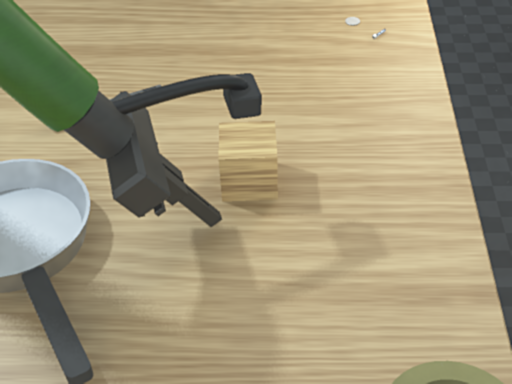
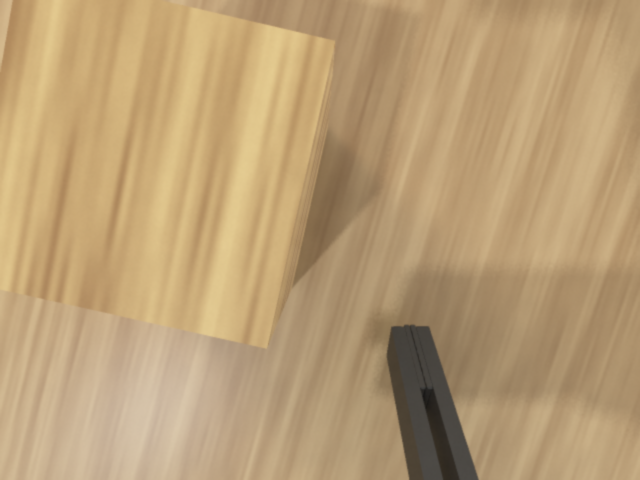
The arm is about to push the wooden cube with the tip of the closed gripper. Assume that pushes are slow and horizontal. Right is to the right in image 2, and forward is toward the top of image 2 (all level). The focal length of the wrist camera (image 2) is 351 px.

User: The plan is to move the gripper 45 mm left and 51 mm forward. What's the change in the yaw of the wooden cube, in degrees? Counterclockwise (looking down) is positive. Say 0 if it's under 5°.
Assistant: 13

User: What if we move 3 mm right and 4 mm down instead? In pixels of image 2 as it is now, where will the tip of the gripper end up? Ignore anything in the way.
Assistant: (410, 334)
